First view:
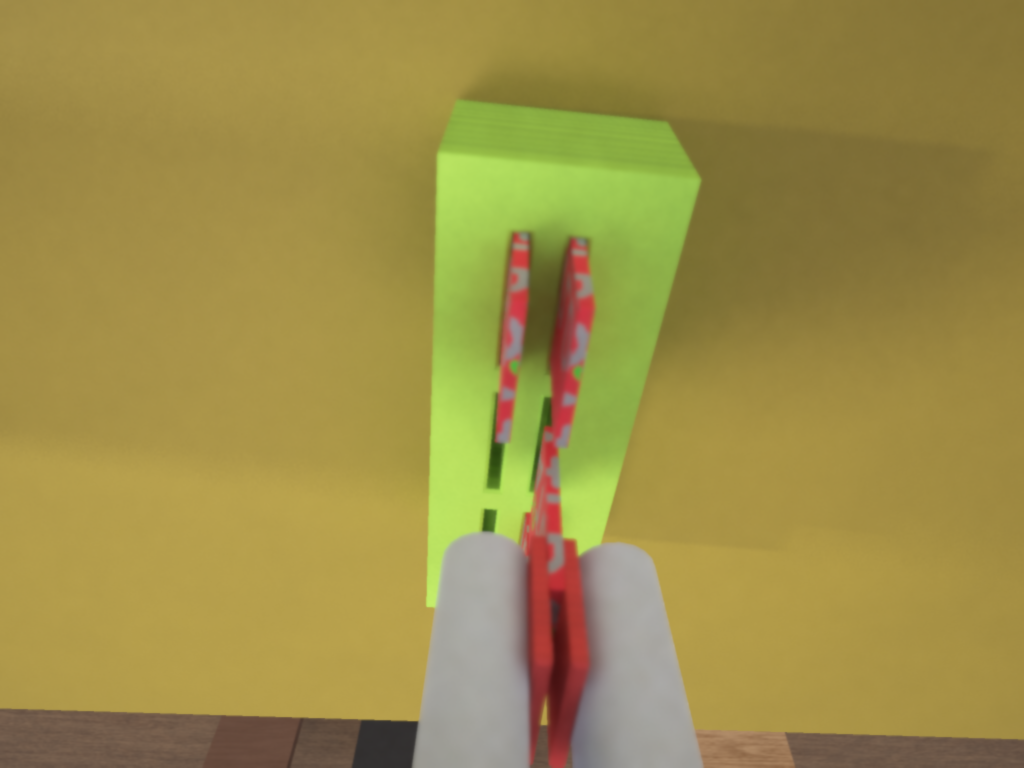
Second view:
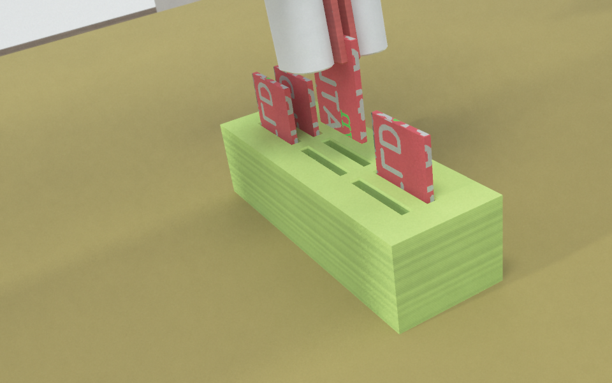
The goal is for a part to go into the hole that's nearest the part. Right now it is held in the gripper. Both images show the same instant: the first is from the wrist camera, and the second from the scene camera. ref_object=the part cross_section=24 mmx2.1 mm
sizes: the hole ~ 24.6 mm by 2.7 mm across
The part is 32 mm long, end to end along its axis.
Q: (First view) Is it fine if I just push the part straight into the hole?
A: Yes. It's lined up and straight, so slide it straight in.
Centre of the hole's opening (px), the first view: (543, 450)
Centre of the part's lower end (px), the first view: (542, 476)
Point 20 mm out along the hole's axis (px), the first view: (544, 534)
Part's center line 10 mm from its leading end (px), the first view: (543, 519)
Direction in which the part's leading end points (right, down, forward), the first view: [0.02, -0.61, 0.80]
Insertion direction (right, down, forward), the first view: [0.02, -0.61, 0.80]
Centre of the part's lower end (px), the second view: (343, 131)
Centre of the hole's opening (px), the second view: (346, 151)
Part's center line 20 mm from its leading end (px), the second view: (335, 71)
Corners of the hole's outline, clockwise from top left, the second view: (322, 141), (329, 138), (371, 162), (364, 165)
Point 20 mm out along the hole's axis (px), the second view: (339, 92)
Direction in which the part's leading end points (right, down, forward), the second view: [0.13, 0.87, 0.48]
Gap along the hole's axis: 7 mm
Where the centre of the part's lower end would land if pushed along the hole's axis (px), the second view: (345, 151)
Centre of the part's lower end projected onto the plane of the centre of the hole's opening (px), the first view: (541, 449)
